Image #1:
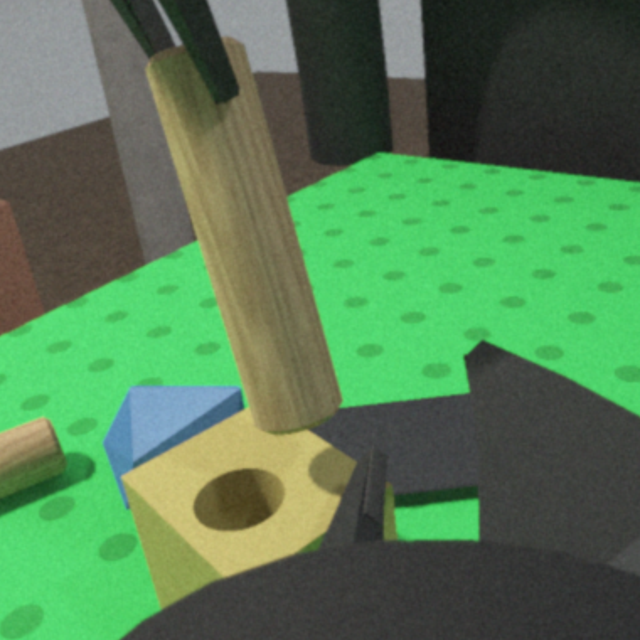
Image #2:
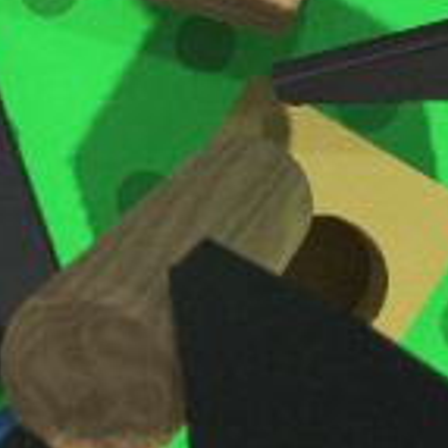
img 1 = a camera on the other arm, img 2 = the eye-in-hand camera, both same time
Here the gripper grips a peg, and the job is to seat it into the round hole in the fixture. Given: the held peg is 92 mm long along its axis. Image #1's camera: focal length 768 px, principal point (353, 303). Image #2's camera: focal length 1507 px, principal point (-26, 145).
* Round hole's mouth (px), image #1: (239, 498)
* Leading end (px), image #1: (301, 418)
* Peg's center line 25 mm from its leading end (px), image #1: (273, 324)
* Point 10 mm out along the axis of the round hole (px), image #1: (232, 467)
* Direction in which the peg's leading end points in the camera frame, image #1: [0.25, 0.94, 0.21]
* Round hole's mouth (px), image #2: (320, 279)
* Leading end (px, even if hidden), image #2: (245, 199)
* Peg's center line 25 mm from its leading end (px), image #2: (214, 235)
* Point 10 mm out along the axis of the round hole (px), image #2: (323, 283)
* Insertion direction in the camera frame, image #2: [0.18, 0.03, 0.98]
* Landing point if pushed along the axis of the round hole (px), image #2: (246, 198)
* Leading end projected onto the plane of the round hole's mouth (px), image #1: (309, 471)
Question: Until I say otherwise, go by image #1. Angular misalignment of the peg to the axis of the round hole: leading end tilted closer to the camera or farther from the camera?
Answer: Closer
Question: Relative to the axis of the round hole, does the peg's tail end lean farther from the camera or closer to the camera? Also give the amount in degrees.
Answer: 15.7 degrees farther
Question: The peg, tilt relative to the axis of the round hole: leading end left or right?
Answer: Right
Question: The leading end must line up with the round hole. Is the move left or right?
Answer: Left
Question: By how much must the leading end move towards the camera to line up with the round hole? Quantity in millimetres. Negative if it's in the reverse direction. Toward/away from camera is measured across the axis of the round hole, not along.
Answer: +4.5
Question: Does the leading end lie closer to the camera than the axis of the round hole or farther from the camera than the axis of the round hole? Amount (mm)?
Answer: 4.5 mm farther
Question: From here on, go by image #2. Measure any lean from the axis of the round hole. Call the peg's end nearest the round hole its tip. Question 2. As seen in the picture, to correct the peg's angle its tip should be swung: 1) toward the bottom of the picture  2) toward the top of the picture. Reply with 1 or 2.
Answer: 1
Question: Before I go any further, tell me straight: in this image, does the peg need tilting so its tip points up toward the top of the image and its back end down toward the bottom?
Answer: No
